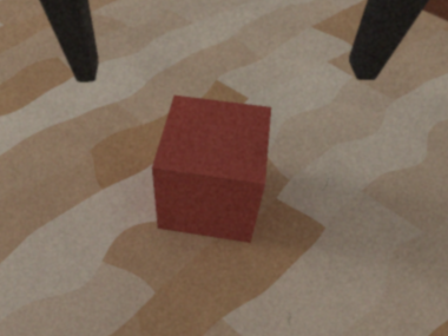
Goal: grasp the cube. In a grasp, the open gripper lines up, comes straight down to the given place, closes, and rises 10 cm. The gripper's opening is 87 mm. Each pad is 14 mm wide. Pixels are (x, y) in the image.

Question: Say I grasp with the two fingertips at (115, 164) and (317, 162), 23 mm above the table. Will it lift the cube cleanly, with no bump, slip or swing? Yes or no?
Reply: Yes
